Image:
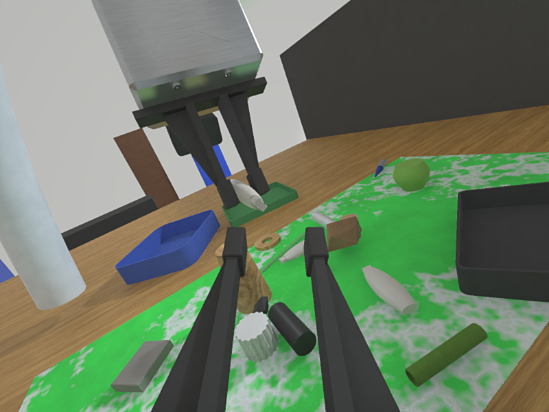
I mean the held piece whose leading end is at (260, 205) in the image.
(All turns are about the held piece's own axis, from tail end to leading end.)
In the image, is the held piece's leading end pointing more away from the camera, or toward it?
toward

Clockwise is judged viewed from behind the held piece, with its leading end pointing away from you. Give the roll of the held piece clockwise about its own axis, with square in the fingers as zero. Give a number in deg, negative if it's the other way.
28
